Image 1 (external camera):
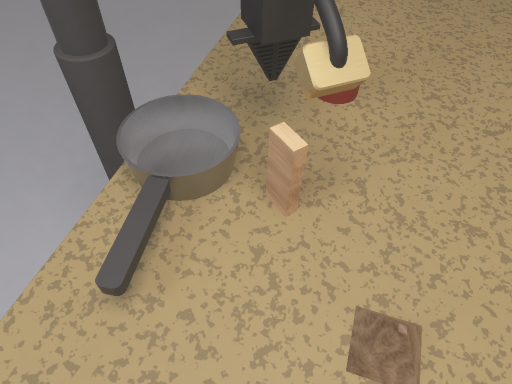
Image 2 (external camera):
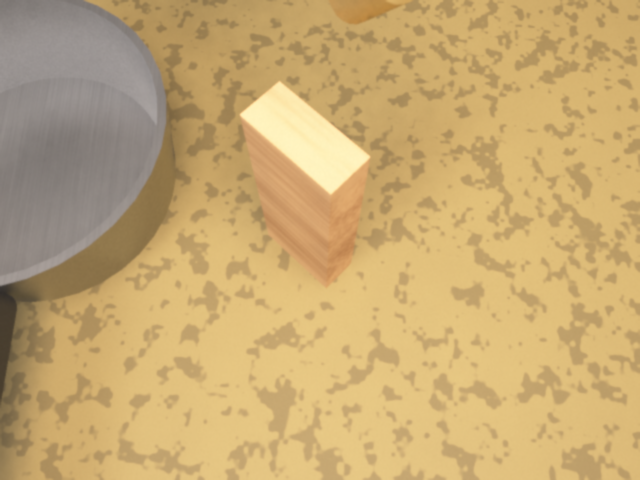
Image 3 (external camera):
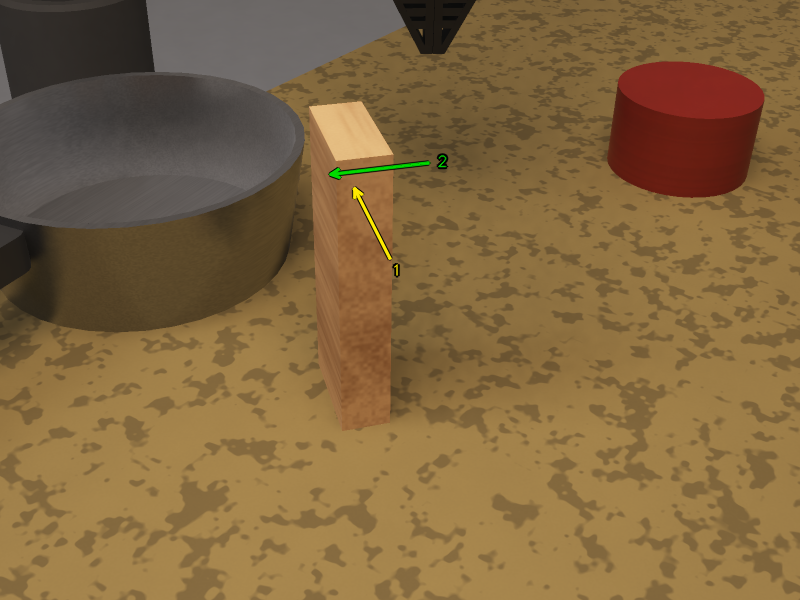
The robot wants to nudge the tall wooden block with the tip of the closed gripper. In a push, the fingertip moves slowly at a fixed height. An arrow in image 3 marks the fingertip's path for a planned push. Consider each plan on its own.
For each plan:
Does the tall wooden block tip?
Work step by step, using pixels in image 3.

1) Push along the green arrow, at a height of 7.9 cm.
Center of mass: (351, 272)
Path: (428, 163) to (331, 174)
The push is 7.9 cm up, and the edge of the base is 0.8 cm past the center of mass.
Tipping takes table friction over about 0.1, and most tables have more.
Answer: Yes

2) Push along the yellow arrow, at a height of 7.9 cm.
Center of mass: (351, 272)
Path: (389, 258) to (354, 188)
The push is 7.9 cm up, and the edge of the base is 1.8 cm past the center of mass.
Tipping takes table friction over about 0.2, and most tables have more.
Answer: Yes
